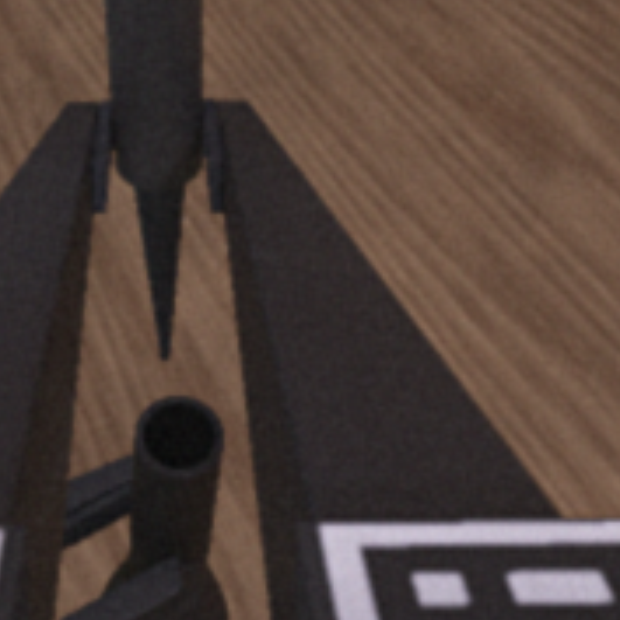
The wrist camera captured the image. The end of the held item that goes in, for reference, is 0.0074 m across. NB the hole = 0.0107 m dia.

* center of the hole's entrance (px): [179, 435]
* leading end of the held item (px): [165, 356]
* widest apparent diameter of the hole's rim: 73 px
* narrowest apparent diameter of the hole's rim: 66 px
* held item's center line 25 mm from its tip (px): [161, 236]
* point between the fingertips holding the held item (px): [157, 122]
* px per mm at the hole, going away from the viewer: 6.2
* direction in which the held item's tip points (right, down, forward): [0.02, 0.81, 0.59]
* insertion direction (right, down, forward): [-0.04, 0.75, 0.66]
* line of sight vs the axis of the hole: 30°
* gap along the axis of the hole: 11 mm
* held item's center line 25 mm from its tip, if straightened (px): [172, 250]
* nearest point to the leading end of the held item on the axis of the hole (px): [182, 396]
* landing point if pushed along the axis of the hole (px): [162, 396]

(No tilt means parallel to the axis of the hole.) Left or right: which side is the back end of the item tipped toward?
Left

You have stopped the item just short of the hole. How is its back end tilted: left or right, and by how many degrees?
Left, 4°

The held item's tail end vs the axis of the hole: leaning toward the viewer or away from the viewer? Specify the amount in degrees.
away, 5°

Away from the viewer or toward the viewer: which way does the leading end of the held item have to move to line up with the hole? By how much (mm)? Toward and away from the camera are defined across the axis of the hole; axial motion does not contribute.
toward, 6 mm

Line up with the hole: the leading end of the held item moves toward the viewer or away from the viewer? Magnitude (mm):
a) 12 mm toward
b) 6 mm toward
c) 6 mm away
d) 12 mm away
b
